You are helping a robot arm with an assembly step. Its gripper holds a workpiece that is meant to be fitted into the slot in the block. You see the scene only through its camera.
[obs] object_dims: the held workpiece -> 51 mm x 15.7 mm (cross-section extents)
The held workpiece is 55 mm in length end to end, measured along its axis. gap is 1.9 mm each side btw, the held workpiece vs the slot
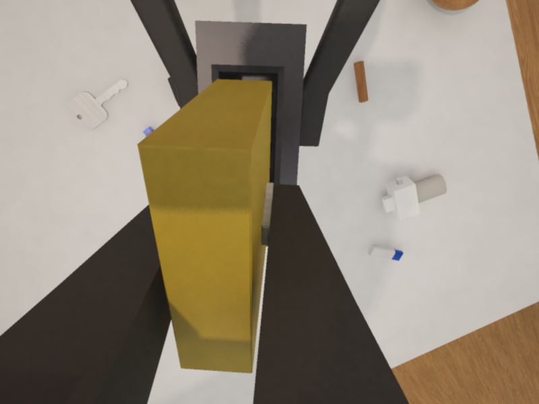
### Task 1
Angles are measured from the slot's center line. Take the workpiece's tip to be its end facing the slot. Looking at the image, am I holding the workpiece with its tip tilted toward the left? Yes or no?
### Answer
No

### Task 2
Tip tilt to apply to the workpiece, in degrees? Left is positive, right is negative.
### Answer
+3°

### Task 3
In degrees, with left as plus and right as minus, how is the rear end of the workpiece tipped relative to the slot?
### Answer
+3°

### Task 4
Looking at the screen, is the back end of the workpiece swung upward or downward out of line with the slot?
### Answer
downward
